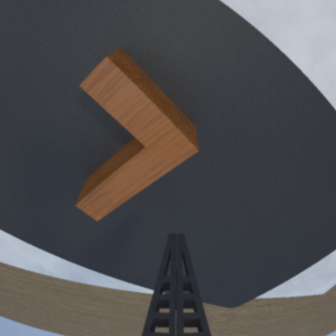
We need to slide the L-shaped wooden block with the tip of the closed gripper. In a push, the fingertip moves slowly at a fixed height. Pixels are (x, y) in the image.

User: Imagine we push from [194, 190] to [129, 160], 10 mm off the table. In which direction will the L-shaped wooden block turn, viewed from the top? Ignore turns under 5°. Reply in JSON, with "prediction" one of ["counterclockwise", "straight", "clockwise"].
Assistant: {"prediction": "clockwise"}
